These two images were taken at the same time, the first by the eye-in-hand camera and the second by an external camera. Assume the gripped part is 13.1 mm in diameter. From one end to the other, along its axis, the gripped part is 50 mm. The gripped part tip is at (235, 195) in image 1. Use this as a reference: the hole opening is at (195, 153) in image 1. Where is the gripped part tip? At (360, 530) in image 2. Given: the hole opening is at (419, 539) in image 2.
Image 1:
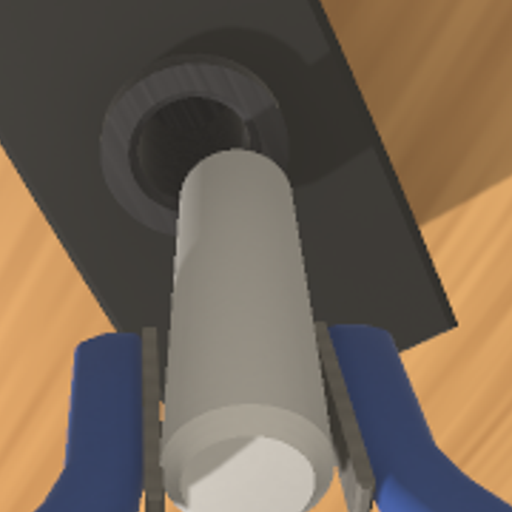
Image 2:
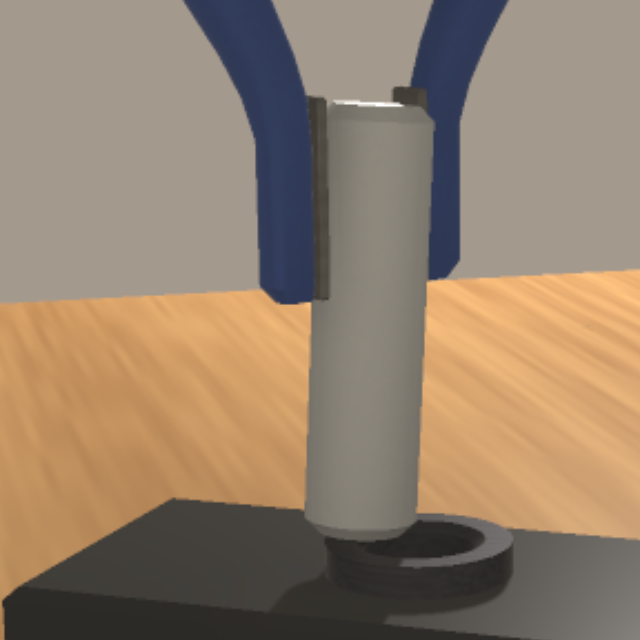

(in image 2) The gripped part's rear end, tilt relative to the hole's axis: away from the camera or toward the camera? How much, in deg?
Away, 3 degrees
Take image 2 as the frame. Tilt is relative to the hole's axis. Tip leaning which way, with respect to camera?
Toward the camera.
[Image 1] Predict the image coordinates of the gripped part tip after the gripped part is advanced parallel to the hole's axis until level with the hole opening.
(235, 191)
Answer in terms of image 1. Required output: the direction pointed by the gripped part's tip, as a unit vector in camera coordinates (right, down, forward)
[0.04, -0.33, 0.94]
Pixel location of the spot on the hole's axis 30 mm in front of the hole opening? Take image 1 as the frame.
(214, 287)
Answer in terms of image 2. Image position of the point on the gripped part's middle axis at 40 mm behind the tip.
(373, 189)
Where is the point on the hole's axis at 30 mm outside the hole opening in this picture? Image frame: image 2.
(415, 287)
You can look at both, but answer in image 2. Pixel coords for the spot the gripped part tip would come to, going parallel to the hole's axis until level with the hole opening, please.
(360, 539)
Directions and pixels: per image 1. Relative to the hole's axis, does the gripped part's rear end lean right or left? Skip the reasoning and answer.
Left
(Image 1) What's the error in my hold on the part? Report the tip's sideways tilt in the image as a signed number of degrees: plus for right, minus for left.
4°
